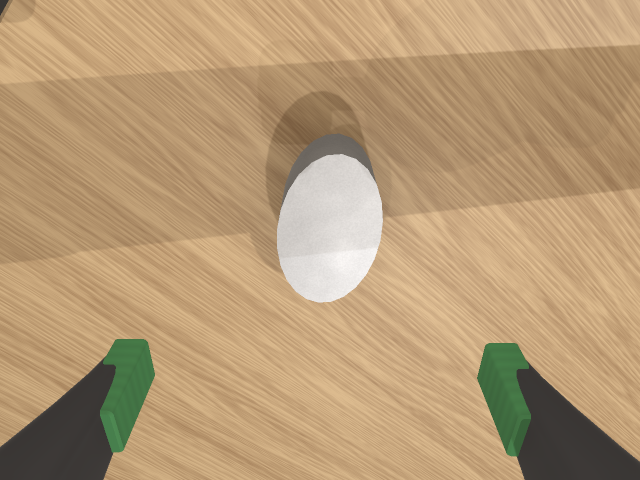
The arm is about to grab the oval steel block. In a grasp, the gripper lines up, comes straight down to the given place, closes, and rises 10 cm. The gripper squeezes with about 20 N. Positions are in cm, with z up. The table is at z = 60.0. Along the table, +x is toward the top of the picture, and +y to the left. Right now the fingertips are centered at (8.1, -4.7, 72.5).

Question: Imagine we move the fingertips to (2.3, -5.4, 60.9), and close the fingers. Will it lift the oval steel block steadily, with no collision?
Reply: No
